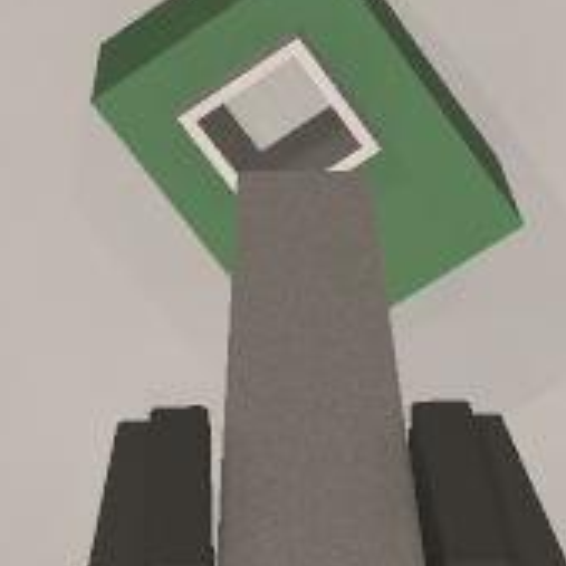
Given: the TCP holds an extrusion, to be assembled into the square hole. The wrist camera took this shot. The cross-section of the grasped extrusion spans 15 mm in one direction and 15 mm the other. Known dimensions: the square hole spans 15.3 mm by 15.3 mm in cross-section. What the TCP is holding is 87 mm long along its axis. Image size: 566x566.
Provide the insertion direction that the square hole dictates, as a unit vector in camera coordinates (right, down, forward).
[0.01, -0.38, 0.92]

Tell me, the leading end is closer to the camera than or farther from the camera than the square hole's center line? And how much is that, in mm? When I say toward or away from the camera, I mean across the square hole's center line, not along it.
0.7 mm farther

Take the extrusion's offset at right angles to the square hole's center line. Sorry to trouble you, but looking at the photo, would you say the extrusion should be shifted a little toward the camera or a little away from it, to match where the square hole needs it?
toward

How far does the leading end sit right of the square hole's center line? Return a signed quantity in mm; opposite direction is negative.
1.7

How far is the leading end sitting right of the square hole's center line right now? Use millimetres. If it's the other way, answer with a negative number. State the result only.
1.7

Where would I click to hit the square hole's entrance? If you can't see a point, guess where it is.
(279, 134)

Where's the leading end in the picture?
(303, 233)

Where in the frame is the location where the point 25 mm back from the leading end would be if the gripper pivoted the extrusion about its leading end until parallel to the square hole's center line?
(315, 339)

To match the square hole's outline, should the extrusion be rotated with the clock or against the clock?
against

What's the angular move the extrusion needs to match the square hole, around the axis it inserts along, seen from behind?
35 degrees counterclockwise

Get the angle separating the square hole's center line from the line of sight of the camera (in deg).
22

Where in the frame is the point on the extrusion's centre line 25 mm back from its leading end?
(307, 329)

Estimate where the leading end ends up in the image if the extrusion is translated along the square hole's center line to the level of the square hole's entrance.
(292, 138)

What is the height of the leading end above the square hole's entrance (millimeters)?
28.5

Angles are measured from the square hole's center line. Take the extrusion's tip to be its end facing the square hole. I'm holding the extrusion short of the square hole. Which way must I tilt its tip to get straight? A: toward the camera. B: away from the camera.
A
